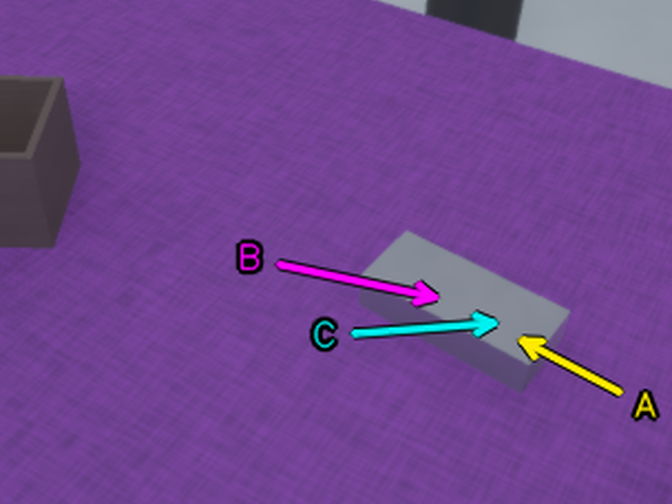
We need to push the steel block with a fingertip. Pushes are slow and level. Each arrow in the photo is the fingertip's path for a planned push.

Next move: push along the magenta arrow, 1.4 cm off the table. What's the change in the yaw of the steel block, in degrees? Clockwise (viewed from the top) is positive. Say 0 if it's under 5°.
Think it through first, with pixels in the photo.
The push goes from [279, 264] to [434, 297].
In the photo, it goes mostly right.
The center of mass is at [460, 307]. Projected to the push's height, it's at [462, 300].
The push's line passes through the center of mass.
Pushing right, through the center of mass, slides it with almost no turn.
Answer: 0
